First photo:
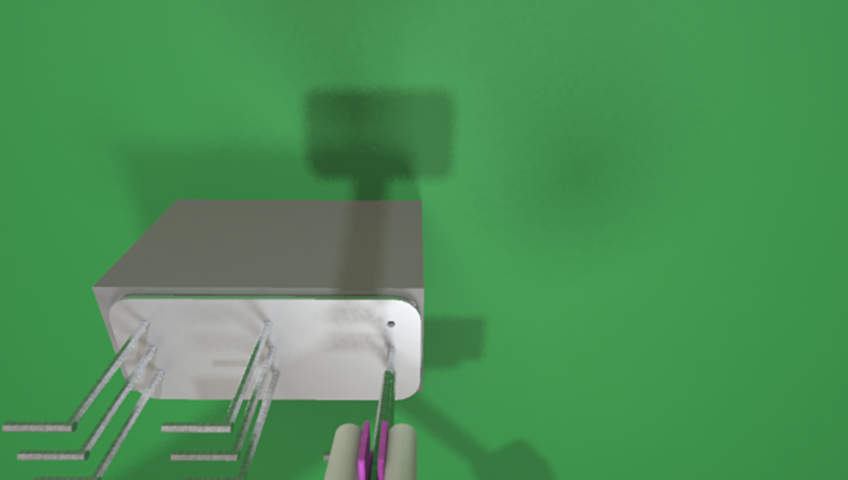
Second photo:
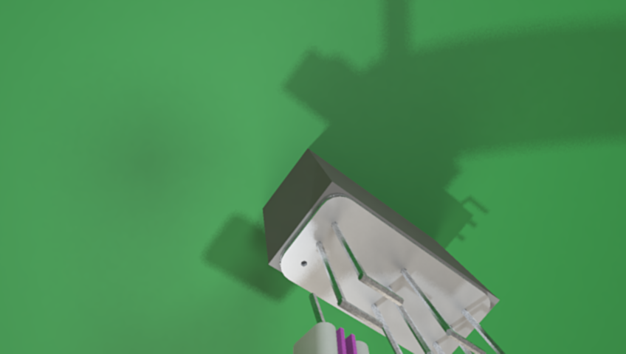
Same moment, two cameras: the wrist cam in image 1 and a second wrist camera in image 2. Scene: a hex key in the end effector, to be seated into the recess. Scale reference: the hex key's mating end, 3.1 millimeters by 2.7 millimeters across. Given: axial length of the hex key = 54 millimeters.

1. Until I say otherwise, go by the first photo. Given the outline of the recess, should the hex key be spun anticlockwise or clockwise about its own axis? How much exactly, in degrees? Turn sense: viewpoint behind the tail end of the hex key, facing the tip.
Unclear from this view: probably between 12 deg clockwise and 23 deg anticlockwise. A closer look or another angle would help.
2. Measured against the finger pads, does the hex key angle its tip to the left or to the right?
Right
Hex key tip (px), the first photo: (387, 373)
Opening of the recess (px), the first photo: (391, 324)
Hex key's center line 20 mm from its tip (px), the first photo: (381, 421)
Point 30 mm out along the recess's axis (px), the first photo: (387, 381)
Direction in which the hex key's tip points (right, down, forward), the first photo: [0.04, -0.48, 0.88]
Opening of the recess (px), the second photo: (304, 263)
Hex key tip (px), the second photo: (312, 295)
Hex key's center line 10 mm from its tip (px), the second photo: (317, 310)
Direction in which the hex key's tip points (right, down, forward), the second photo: [-0.18, -0.30, 0.94]
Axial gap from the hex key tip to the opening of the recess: 26.7 mm
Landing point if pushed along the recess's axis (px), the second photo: (303, 264)
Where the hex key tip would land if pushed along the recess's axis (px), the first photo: (391, 322)
